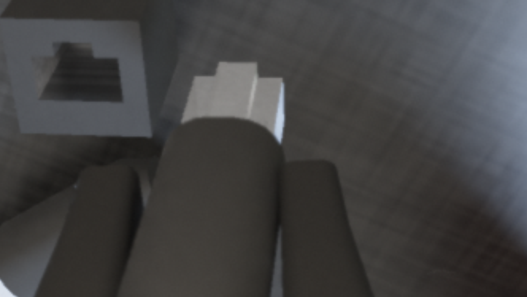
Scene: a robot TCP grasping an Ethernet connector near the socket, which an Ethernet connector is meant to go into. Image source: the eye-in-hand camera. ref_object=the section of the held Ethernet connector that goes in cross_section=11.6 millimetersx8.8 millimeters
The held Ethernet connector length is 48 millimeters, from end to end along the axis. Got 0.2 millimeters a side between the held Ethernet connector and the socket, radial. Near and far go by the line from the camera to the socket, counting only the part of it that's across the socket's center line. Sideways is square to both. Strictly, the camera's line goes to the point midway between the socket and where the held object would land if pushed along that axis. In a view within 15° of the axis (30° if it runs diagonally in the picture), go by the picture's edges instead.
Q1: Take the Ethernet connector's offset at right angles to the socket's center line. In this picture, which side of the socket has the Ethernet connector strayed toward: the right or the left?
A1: It has strayed toward the right.

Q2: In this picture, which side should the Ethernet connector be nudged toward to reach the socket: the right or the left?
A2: It should be nudged toward the left.
